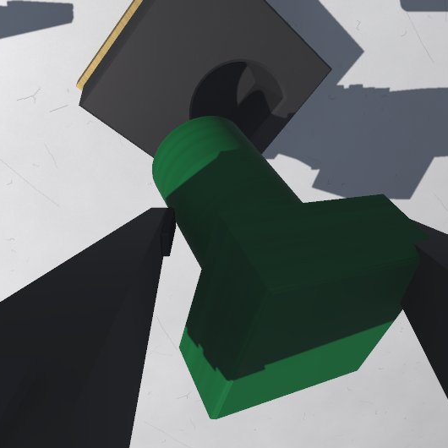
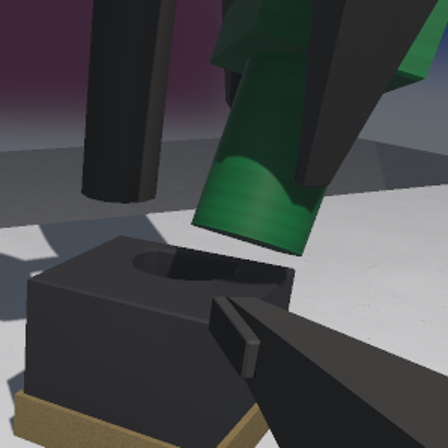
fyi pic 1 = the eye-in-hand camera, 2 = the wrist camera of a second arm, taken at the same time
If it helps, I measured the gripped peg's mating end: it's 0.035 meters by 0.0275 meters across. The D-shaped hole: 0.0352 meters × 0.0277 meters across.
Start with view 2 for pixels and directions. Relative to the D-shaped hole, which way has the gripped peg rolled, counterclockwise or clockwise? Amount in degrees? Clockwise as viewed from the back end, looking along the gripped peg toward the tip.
32° counterclockwise
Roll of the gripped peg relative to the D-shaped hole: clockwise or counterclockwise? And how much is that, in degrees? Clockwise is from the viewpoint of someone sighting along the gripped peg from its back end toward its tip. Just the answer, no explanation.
32° counterclockwise
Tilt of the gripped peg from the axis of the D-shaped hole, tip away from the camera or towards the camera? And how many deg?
18° towards
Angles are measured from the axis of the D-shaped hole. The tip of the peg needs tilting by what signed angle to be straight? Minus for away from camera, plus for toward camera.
-18°
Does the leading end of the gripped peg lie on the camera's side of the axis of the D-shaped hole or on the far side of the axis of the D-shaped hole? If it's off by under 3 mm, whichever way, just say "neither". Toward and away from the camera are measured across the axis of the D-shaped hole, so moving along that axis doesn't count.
camera's side
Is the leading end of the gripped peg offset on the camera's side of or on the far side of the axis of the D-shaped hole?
camera's side
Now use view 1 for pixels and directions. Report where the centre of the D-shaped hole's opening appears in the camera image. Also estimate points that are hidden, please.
[239, 112]
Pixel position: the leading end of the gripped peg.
[200, 161]
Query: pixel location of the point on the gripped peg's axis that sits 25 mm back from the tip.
[231, 206]
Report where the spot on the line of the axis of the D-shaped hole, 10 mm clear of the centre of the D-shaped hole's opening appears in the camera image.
[247, 119]
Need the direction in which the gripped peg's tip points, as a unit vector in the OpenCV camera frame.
[-0.41, -0.65, 0.64]
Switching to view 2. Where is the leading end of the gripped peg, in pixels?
[245, 239]
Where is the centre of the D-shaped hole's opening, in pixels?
[183, 262]
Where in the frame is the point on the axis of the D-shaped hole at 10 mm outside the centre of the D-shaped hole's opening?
[186, 234]
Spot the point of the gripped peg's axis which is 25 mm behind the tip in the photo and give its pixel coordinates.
[272, 162]
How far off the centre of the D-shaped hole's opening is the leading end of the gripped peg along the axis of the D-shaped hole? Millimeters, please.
12.9 mm
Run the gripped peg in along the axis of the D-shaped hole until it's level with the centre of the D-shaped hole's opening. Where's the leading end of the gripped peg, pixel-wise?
[239, 278]
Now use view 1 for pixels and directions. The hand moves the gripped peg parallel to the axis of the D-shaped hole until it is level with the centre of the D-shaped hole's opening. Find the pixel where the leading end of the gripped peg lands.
[193, 150]
